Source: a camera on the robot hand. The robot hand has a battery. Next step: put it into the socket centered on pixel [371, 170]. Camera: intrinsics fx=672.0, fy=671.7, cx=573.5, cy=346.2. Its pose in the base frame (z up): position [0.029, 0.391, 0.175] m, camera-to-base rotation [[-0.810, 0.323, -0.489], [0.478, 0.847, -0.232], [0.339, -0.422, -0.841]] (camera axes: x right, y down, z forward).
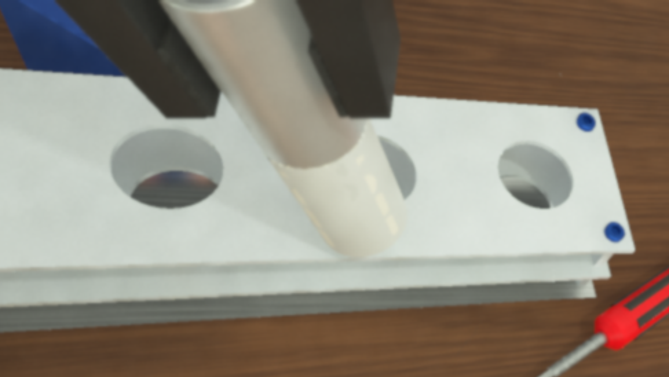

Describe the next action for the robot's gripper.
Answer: Tilt the battery's tail end 21° right, pivoting on its tip. Move the battery 17 mm away from the camera. Then slide it straight in.
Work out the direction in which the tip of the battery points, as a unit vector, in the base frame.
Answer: [-0.34, 0.09, -0.94]
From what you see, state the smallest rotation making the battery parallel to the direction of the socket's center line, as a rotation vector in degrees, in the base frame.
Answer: [-10, -19, 2]
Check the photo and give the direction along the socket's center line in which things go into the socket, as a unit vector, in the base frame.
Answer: [-0.02, -0.08, -1.00]
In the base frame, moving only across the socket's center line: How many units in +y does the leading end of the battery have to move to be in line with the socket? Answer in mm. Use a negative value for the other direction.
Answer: -15
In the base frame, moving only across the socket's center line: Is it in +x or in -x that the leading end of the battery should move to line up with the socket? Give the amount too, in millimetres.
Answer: 9 mm -x
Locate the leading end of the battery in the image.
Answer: (363, 219)
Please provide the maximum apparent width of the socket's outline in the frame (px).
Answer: 93
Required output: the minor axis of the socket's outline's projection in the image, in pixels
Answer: 73
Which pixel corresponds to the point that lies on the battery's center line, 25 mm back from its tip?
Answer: (328, 153)
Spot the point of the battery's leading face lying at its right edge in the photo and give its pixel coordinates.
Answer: (407, 220)
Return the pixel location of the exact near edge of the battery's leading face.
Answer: (357, 258)
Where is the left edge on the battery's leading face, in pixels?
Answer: (320, 217)
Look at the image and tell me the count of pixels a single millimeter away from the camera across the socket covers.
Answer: 3.3
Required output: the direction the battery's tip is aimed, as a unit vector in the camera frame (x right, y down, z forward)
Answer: [0.00, 0.36, 0.93]
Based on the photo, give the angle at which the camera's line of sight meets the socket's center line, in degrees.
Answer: 35
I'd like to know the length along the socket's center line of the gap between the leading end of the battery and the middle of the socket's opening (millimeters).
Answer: 5
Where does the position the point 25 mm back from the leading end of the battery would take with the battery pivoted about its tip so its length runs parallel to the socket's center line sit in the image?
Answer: (374, 157)
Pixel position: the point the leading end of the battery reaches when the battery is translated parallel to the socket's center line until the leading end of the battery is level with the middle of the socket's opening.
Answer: (362, 229)
